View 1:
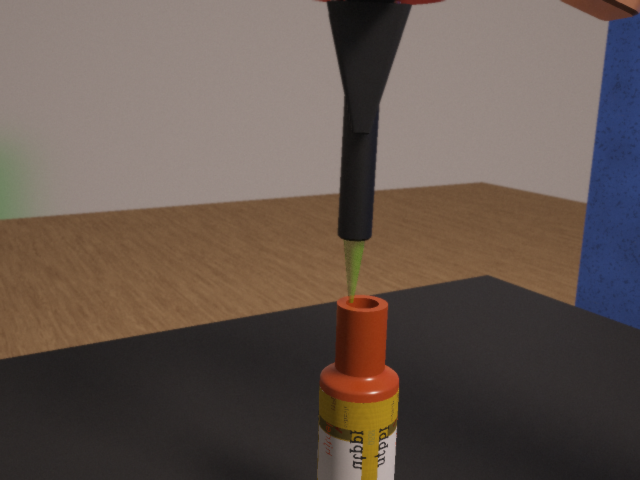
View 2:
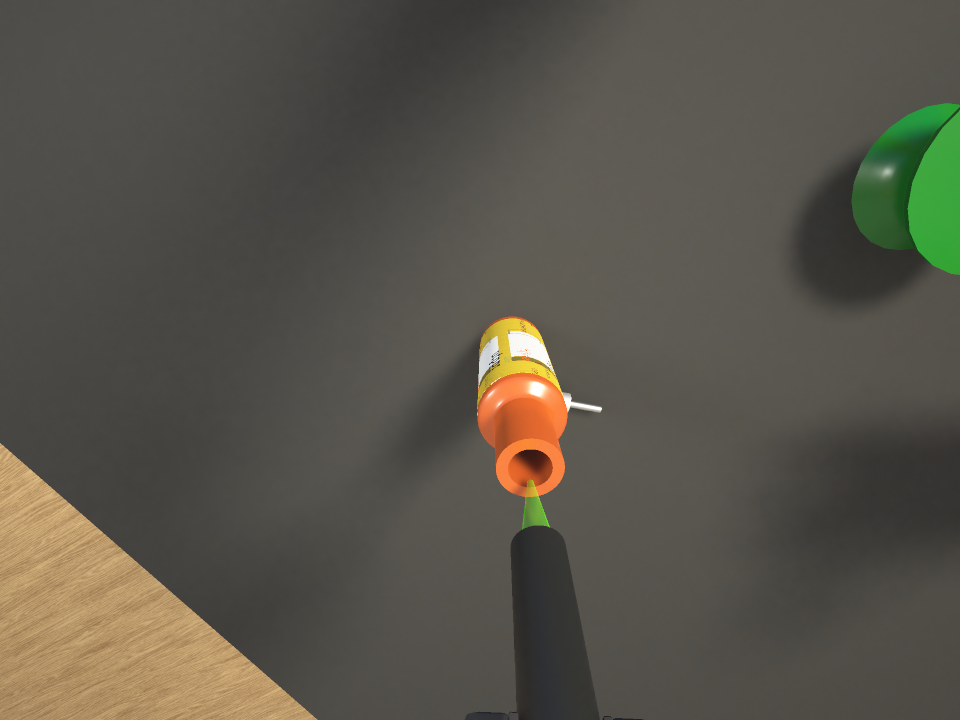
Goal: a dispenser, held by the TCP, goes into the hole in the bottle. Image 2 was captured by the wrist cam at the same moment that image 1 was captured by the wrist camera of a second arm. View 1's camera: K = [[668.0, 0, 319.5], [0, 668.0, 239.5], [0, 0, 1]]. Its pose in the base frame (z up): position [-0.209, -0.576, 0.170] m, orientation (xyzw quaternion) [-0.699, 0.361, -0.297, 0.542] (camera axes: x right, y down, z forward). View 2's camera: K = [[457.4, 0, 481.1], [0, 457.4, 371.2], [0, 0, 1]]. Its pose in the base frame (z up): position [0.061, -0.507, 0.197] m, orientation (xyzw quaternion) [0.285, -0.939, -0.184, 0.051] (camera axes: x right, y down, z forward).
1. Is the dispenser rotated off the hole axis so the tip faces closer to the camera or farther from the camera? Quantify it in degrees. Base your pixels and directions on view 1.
1 degree closer

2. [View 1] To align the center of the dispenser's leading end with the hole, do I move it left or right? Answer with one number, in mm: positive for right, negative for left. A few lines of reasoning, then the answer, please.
Tip at (350, 302), hole at (362, 303)
Gap along the axis ≈ 0.2 mm
Pushed straight in, it lands at (350, 302)
Its miss has a component of 11.6 px left
Scale that way ≈ 2.55 px/mm
Offset = 11.6 / 2.55 = 4.5 mm
Answer: +4.5
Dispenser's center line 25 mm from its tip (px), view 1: (354, 240)
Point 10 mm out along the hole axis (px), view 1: (363, 278)
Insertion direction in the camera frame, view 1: [-0.02, 0.97, 0.24]
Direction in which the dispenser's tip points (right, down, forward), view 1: [-0.04, 0.98, 0.21]
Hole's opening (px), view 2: (530, 468)
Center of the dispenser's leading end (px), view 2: (530, 482)
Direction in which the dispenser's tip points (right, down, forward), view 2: [0.03, -0.36, 0.93]
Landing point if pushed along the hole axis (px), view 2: (530, 481)
